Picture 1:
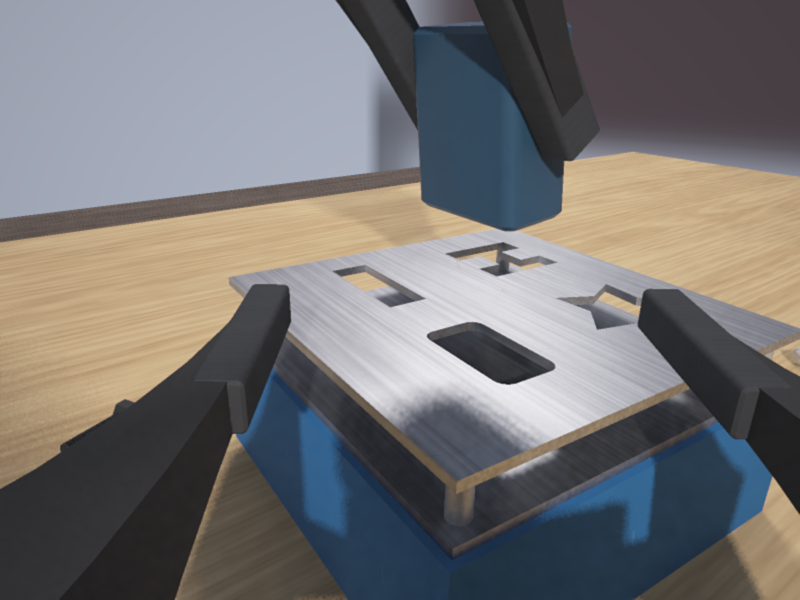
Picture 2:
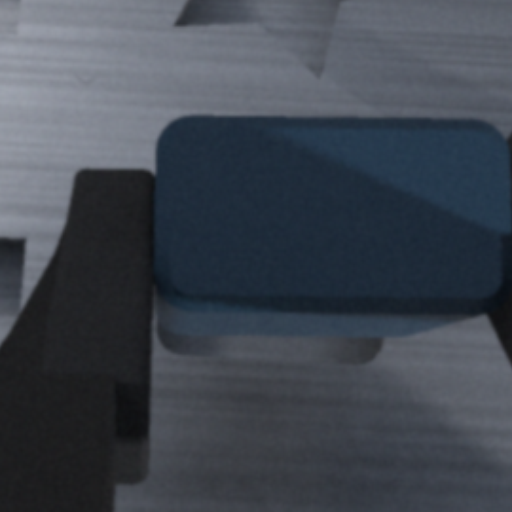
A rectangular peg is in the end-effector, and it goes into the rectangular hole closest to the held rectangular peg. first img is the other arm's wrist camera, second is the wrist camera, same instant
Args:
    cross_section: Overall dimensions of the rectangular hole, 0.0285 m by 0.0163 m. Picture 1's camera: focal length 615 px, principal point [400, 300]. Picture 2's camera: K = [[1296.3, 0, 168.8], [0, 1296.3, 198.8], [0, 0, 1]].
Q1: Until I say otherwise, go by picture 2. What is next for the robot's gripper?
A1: Swing the rectangular peg's tail end 6 degrees toward the top of the picture, pivoting on its lower end. Twist it 2 degrees clockwise, as seen from its tail end. Shift the rectangular peg 0.8 mm to the right and 2.3 mm toward the top of the picture. Then guide it straight in.
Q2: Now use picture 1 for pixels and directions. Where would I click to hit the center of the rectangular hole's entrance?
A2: [488, 350]
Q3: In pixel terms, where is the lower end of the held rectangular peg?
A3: [487, 210]
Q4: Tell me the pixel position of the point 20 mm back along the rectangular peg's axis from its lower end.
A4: [488, 106]
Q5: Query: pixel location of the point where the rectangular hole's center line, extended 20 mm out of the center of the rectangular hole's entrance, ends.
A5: [494, 264]
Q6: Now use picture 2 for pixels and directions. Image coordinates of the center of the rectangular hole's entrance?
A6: [271, 295]
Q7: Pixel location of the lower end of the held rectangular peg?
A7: [290, 261]
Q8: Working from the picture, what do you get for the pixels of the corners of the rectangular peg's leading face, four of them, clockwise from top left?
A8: [167, 197], [411, 200], [414, 326], [166, 323]
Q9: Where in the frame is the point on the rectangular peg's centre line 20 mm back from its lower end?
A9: [313, 236]
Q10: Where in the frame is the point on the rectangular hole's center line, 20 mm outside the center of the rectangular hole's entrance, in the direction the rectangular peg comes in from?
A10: [286, 262]
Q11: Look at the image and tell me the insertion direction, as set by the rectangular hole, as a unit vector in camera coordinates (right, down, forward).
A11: [-0.01, 0.25, 0.97]
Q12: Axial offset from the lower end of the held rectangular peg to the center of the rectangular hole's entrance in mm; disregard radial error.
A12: 31.6 mm
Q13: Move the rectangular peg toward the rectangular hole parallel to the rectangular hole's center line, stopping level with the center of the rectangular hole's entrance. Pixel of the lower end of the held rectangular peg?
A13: [265, 313]
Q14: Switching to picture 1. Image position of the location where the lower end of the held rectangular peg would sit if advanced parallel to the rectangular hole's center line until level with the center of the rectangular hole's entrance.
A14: [477, 351]
